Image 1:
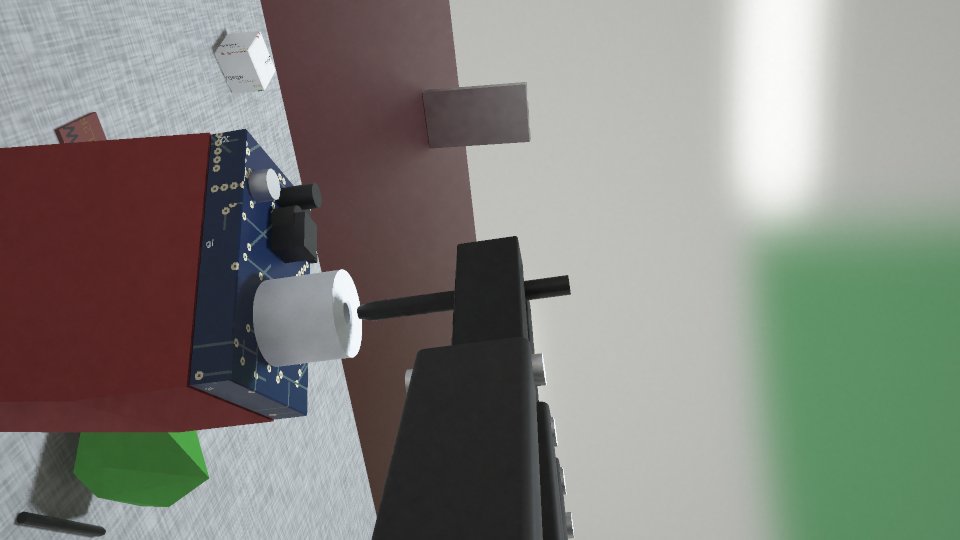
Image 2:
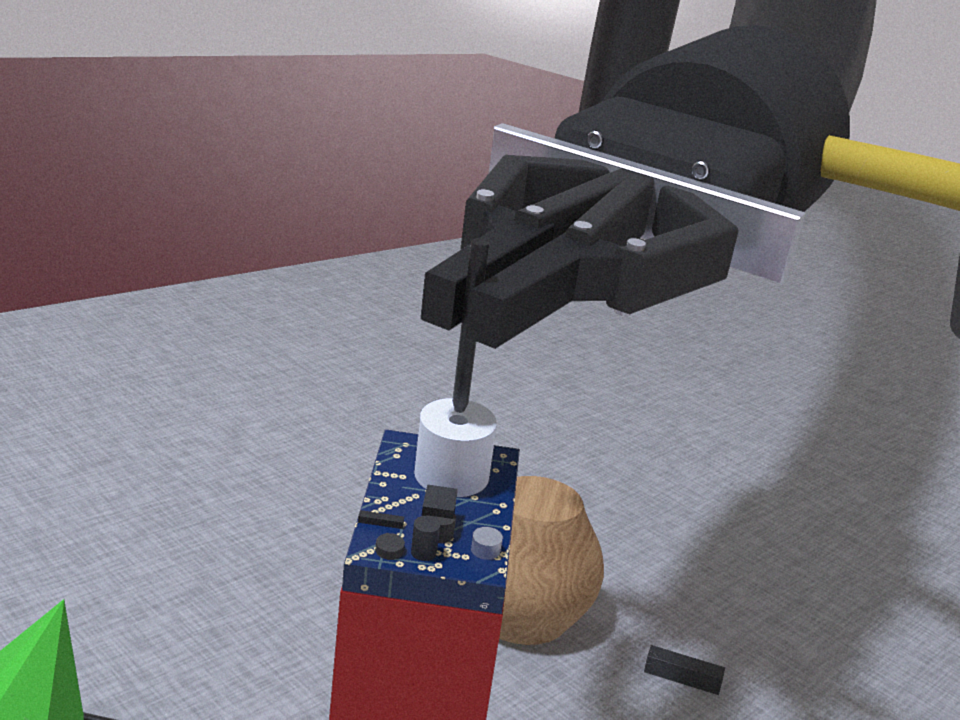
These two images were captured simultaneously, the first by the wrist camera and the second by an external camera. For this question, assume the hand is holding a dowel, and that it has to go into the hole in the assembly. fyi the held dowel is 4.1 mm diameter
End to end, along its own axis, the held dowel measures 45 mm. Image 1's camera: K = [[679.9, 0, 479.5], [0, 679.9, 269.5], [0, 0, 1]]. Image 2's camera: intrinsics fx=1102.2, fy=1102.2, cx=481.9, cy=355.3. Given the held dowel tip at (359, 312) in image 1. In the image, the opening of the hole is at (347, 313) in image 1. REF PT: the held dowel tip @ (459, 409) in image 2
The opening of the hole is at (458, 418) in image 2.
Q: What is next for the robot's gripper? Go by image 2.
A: It's lined up and straight, so push it straight in.
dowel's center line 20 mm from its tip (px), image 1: (450, 300)
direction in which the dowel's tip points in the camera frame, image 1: [-0.98, 0.14, 0.12]
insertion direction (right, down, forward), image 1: [-0.98, 0.14, 0.12]
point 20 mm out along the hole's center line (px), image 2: (467, 348)
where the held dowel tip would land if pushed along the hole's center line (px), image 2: (458, 418)
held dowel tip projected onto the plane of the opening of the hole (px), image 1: (348, 314)
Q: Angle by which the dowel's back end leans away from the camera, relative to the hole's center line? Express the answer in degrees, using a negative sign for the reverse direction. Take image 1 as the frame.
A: 0
